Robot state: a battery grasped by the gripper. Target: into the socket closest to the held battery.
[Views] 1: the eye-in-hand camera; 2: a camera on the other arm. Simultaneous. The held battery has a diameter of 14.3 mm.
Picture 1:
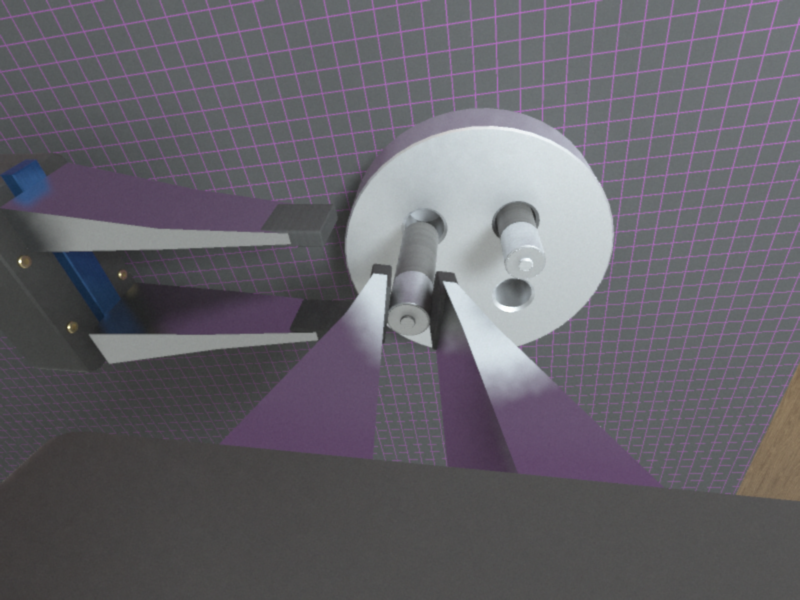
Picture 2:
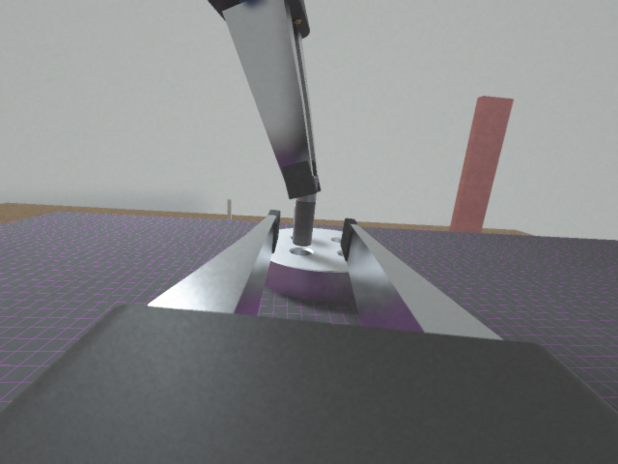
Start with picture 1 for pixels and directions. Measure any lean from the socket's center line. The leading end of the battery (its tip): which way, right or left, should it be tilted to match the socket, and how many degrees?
Left, 3°
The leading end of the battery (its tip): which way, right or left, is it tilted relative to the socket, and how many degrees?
Right, 3°
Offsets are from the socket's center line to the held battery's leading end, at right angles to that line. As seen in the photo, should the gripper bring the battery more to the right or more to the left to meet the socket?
It should bring it more to the right.
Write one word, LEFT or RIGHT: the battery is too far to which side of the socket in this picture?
LEFT
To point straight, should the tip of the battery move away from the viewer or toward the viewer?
away
